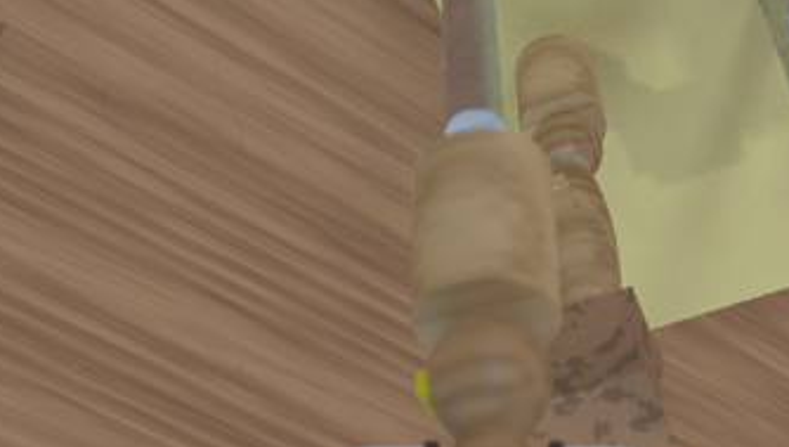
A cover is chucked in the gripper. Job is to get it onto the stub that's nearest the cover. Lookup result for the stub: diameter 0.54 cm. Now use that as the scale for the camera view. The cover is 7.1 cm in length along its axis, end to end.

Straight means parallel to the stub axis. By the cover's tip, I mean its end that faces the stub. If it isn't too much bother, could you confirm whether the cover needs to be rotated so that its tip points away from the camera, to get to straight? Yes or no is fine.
Yes
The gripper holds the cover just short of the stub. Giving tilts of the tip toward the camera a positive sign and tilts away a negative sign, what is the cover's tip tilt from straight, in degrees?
+14°
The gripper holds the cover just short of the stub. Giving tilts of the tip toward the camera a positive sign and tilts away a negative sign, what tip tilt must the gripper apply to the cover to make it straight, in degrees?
-14°
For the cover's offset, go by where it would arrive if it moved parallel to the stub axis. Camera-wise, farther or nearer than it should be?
Nearer
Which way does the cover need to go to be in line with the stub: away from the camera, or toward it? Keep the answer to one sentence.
It needs to go away from the camera.
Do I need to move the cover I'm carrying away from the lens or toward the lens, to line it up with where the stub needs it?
I need to move it away from the lens.
